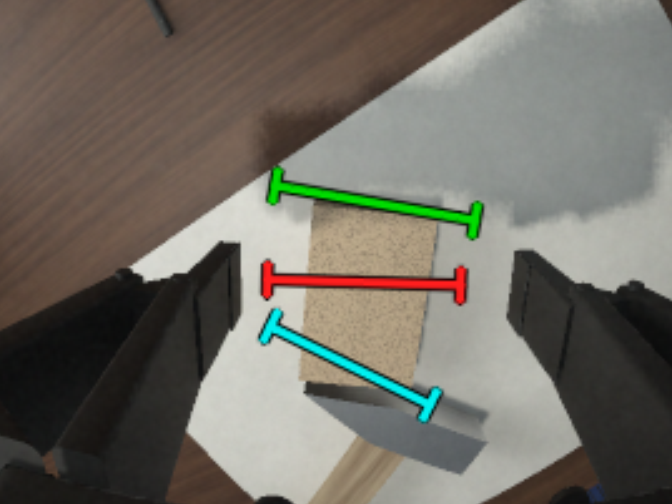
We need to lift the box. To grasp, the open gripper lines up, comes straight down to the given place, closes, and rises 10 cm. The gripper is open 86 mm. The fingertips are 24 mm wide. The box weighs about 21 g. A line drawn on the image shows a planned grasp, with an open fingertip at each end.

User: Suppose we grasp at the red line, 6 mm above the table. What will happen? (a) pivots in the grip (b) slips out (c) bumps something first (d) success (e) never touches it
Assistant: d
